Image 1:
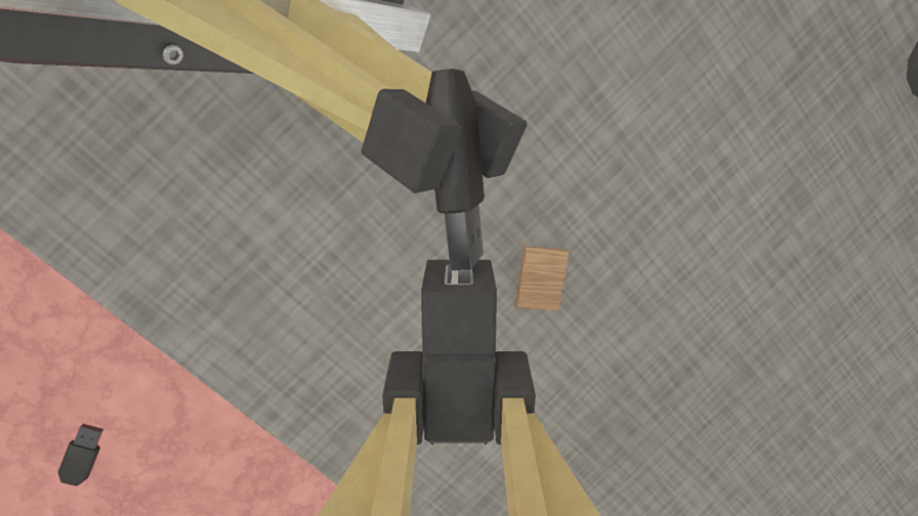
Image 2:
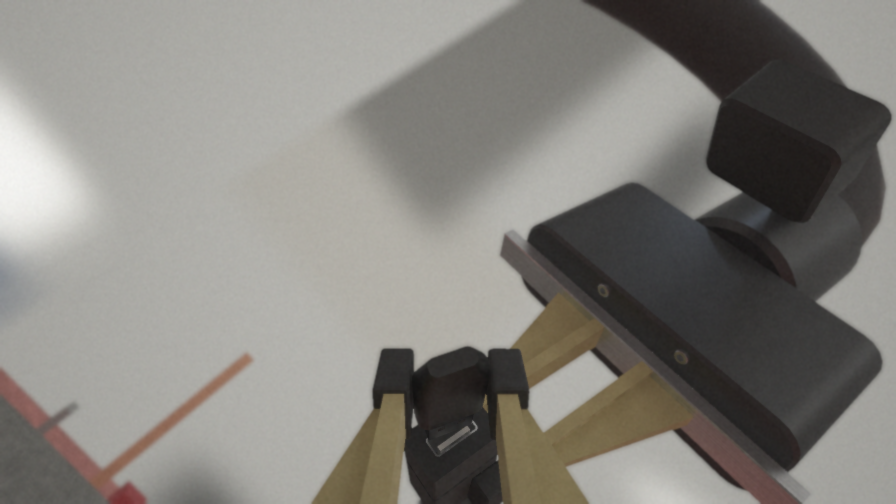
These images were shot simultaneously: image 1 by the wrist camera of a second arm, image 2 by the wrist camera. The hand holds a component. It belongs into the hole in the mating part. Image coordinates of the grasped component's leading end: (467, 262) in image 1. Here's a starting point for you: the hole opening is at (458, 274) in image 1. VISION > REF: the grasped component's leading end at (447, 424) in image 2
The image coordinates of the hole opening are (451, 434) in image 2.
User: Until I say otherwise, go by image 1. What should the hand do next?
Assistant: Tilt the component's tail end 6° to the right, pivoting on its leading end. Turn it 15° anticlockwise, as seen from its tail end. Move the component 1.8 mm to the left. Then guide it straight in.
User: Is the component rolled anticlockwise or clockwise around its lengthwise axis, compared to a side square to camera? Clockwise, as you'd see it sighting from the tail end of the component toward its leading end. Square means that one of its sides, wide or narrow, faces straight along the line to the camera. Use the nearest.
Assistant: Clockwise
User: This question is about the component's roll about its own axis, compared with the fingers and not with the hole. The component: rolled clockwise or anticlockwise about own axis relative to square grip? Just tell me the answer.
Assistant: Anticlockwise
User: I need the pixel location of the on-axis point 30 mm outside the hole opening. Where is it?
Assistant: (458, 129)
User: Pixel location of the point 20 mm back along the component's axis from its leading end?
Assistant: (458, 167)
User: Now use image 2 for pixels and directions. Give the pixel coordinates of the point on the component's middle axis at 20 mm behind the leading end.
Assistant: (450, 395)
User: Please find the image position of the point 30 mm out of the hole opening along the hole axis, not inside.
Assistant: (452, 377)
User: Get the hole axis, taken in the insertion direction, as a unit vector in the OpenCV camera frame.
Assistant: [0.00, 0.67, 0.74]
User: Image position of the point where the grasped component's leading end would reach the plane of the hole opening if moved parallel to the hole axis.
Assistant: (447, 428)
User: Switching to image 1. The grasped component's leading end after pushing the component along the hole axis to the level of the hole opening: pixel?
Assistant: (467, 274)
